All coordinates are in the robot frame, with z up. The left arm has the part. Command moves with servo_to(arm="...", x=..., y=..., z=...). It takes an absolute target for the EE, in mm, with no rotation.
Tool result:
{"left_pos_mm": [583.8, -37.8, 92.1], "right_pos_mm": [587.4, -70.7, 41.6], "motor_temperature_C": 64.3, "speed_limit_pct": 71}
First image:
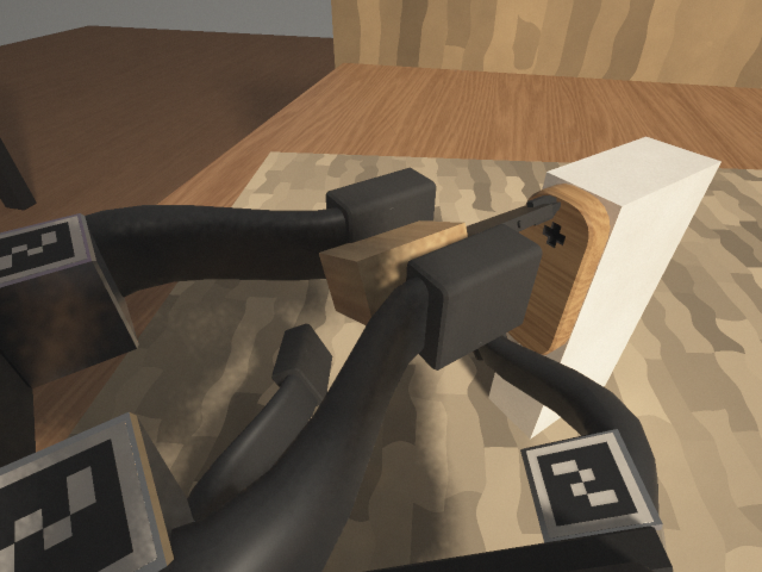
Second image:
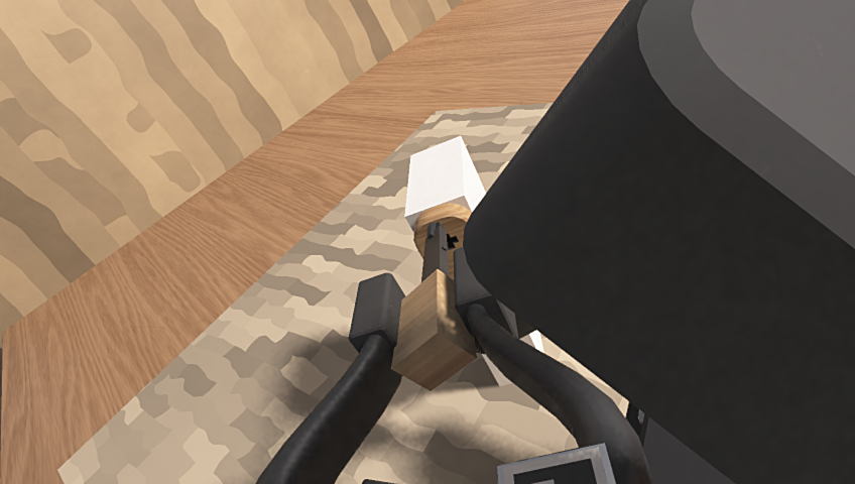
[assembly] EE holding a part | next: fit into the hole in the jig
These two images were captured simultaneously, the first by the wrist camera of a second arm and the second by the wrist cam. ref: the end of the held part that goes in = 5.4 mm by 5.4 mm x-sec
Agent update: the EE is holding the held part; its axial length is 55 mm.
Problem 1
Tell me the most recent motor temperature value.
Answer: 64.3 C

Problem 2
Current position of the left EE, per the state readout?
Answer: [583.8, -37.8, 92.1]
